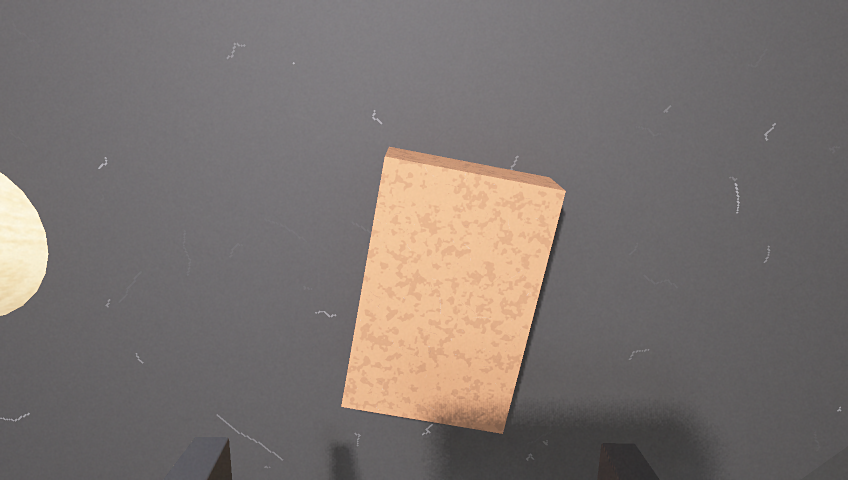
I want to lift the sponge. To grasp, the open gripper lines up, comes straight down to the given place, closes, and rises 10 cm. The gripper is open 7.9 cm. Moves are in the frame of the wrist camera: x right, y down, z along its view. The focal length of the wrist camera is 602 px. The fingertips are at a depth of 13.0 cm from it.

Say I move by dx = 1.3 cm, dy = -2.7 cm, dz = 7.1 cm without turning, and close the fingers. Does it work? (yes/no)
no
